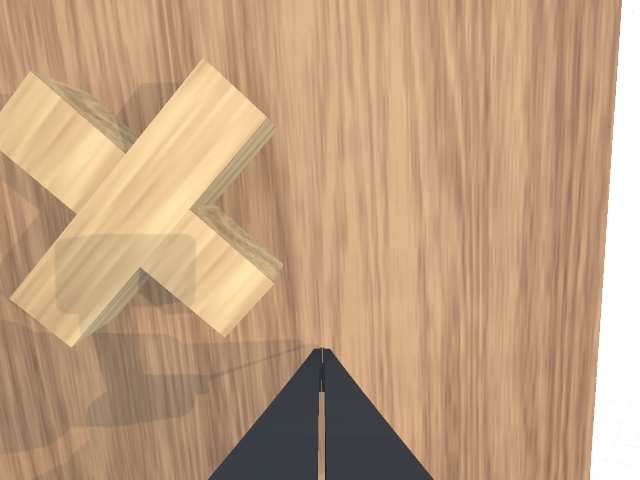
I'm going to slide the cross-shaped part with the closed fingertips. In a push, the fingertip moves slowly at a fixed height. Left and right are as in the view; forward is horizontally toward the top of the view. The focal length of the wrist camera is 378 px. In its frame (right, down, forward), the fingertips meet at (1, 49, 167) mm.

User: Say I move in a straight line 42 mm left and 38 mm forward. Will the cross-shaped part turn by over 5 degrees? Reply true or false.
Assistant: false

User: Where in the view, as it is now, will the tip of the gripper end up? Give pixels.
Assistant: (224, 266)

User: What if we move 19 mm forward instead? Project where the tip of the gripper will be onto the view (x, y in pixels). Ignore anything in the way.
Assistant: (322, 311)
